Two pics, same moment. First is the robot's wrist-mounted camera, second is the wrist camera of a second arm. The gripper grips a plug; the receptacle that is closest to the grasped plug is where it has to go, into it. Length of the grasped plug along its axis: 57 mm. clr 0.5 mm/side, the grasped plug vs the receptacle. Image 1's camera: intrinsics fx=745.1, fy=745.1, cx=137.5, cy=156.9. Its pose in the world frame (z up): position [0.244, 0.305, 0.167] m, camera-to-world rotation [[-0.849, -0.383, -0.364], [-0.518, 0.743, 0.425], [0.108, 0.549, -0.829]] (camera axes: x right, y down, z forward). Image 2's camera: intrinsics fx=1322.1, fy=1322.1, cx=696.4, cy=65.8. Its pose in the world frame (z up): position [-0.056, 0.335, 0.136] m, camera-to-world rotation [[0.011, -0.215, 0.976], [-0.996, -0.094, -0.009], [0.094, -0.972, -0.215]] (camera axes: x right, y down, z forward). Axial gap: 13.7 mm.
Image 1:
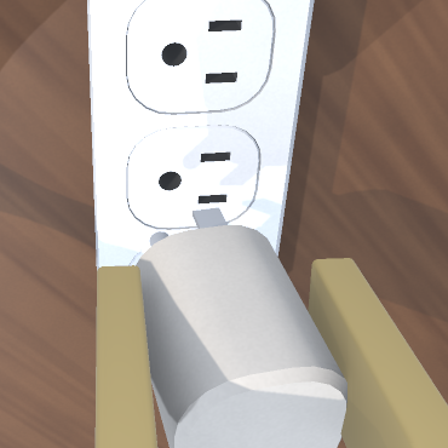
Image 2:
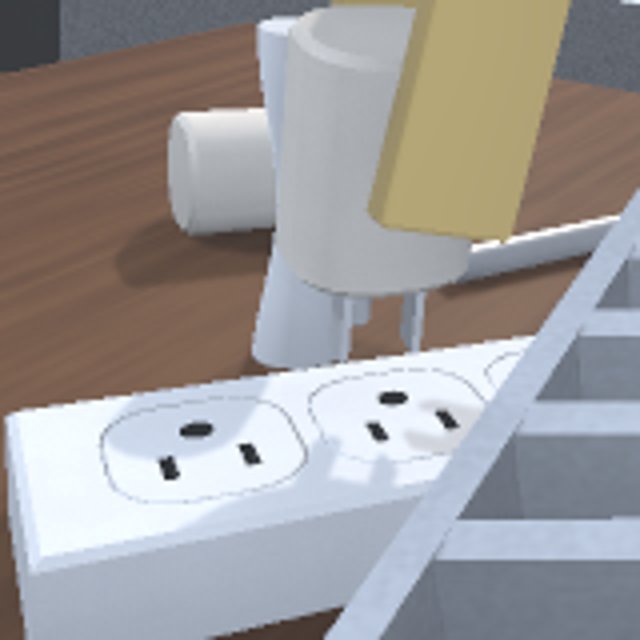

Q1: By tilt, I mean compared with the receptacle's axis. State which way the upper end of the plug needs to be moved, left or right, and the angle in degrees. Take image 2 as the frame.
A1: Left, 2 degrees
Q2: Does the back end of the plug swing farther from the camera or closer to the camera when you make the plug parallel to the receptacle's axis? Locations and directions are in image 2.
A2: Farther
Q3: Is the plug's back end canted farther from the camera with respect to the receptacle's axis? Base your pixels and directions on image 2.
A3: No
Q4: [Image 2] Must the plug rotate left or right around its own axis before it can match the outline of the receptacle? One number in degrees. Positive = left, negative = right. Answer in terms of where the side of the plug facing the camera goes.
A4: 0
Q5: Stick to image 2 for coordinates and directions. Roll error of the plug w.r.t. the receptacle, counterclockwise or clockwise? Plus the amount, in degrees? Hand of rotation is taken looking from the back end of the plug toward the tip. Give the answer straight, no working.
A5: 0°
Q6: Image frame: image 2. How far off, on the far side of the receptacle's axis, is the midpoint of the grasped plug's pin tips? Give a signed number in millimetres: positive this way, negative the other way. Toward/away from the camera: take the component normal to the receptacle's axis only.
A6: +2.4
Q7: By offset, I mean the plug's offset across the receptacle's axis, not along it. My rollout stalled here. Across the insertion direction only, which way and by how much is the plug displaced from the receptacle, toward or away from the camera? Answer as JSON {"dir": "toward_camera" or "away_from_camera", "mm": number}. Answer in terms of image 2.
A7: {"dir": "away_from_camera", "mm": 2.4}
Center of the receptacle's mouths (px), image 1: [193, 179]
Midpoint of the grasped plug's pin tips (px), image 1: [183, 234]
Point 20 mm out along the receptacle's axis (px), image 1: [208, 230]
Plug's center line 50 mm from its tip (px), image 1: [252, 406]
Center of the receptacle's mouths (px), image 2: [403, 412]
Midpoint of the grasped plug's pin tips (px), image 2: [365, 336]
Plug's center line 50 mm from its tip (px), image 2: [388, 72]
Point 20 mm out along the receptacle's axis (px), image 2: [408, 309]
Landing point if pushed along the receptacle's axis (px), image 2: [362, 406]
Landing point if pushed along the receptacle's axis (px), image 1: [174, 200]
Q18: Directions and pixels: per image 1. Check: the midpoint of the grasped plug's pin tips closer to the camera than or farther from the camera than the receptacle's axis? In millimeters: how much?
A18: Farther, 4.7 mm
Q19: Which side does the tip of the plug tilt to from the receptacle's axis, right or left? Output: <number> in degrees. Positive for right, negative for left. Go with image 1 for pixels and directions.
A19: -5
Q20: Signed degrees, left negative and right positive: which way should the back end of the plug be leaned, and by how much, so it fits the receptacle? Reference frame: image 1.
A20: -5°
